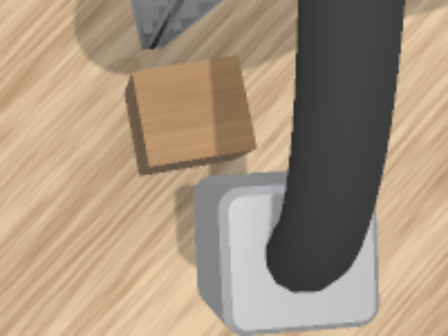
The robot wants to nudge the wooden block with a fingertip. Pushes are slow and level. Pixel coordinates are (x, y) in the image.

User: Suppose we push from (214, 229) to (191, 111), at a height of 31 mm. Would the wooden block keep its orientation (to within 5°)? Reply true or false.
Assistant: true
